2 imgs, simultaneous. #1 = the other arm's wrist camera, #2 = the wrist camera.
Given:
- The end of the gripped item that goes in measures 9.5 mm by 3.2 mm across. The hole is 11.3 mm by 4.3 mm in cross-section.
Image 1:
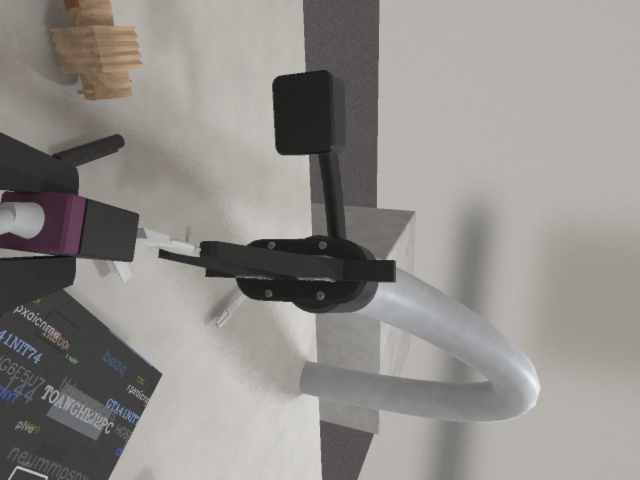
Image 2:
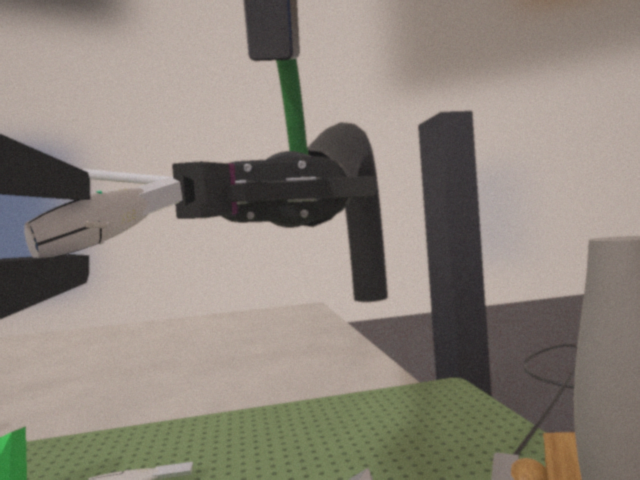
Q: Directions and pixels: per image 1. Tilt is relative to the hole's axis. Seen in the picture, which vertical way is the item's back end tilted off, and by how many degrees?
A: Down, 1.9°
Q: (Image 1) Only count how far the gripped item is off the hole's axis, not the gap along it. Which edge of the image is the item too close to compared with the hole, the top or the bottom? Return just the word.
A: top
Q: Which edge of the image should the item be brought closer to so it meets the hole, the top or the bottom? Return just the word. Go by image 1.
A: bottom
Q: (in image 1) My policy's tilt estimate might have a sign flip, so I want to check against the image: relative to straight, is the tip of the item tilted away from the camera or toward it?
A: The tip is tilted toward the camera.
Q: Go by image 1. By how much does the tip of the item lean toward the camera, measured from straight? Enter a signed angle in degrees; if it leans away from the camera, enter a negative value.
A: 10.3°
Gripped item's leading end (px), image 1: (133,232)
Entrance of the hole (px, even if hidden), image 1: (105,235)
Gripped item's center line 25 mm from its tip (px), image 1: (168,243)
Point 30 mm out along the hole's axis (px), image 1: (169,248)
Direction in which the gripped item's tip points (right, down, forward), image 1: [-0.09, -0.14, -0.99]
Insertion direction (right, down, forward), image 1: [-0.27, -0.14, -0.95]
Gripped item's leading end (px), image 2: (177,190)
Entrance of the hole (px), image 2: (189,190)
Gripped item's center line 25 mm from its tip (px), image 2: (127,208)
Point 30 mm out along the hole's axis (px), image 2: (132,192)
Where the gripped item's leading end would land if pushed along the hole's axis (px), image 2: (195,190)
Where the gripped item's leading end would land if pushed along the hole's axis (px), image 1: (107,226)
